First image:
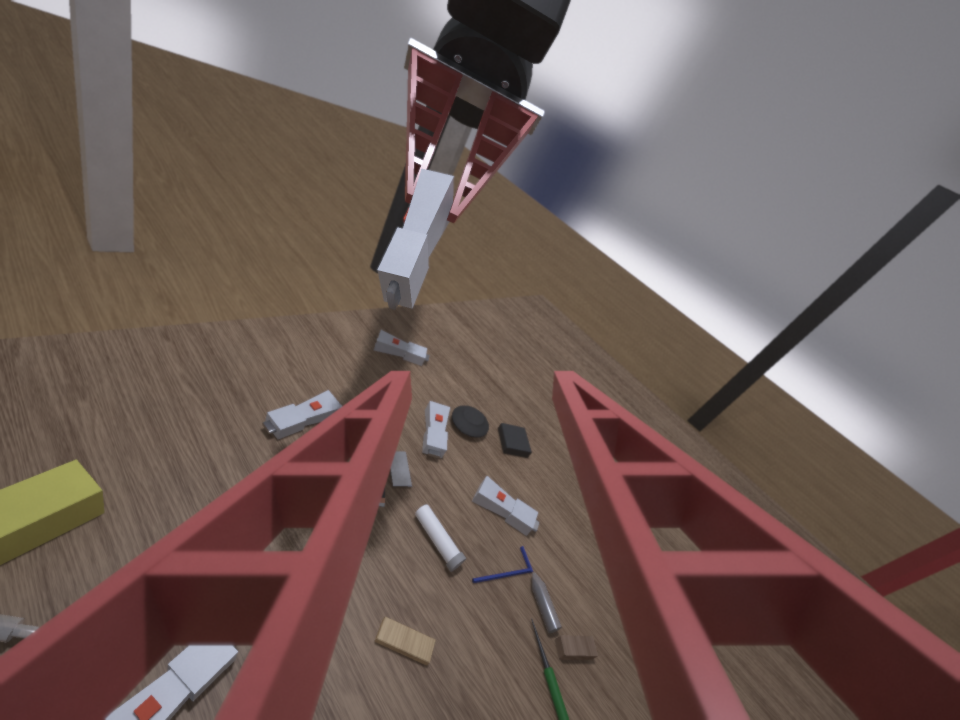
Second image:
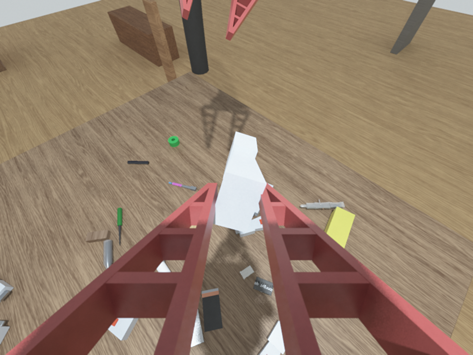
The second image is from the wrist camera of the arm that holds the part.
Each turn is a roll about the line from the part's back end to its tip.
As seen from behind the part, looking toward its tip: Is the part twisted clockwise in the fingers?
yes

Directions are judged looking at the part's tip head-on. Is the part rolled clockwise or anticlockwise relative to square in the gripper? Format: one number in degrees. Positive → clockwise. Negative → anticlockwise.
-17
